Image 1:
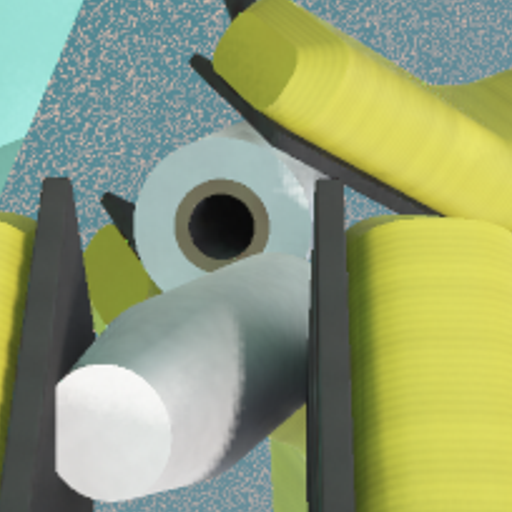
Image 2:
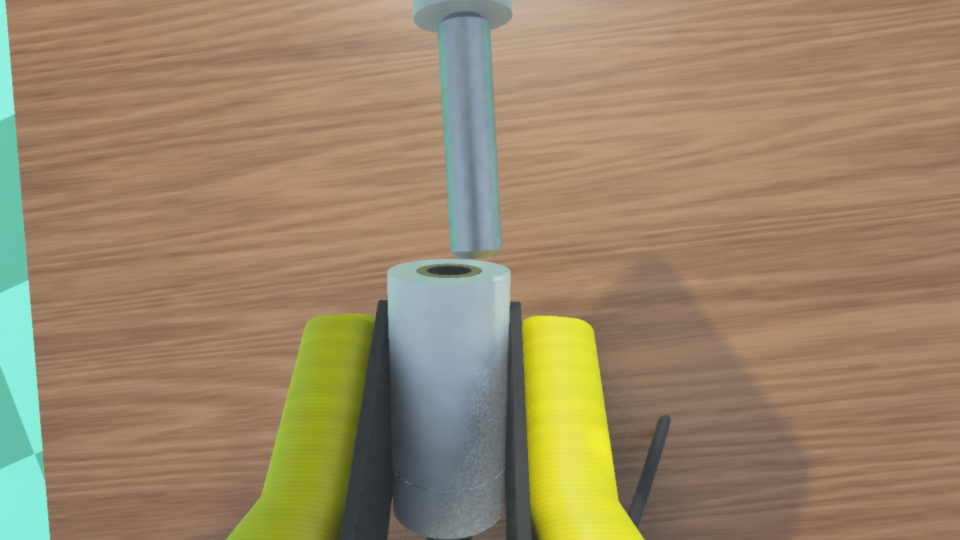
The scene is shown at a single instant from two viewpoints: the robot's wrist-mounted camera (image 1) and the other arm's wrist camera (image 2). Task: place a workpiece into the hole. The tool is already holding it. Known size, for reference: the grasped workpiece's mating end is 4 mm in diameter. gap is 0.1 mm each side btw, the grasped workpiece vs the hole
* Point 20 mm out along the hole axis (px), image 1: (159, 279)
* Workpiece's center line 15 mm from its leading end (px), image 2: (465, 59)
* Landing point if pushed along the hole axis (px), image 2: (476, 294)
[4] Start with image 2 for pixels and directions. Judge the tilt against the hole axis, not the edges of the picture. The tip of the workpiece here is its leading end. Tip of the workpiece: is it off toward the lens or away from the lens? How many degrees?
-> Toward the lens, 8°
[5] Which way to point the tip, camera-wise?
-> Away from the camera.
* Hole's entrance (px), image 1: (221, 226)
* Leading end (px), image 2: (476, 257)
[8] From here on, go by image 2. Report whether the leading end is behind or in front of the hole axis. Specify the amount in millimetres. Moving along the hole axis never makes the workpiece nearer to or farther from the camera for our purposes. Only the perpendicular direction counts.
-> In front, 8.8 mm
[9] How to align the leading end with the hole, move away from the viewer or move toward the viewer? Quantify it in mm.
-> Away, 8.8 mm
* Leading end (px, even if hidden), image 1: (356, 277)
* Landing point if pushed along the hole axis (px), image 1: (359, 269)
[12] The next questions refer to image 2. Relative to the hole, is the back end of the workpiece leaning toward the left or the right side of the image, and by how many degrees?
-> Toward the left side, 4 degrees
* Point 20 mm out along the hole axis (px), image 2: (449, 41)
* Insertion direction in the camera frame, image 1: [0.13, -0.05, 0.99]
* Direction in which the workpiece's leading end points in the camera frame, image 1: [0.29, -0.03, 0.96]
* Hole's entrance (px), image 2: (449, 270)
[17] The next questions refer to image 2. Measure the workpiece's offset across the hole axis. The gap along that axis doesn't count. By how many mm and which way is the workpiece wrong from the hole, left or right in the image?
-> 2.3 mm right
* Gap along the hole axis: 2.9 mm
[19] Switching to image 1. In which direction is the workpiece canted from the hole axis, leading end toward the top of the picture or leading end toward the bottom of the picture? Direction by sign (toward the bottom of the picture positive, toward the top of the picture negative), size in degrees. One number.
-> 1
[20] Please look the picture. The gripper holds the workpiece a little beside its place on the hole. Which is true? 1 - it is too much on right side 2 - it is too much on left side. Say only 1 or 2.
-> 1
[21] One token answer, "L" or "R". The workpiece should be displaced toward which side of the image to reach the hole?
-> L
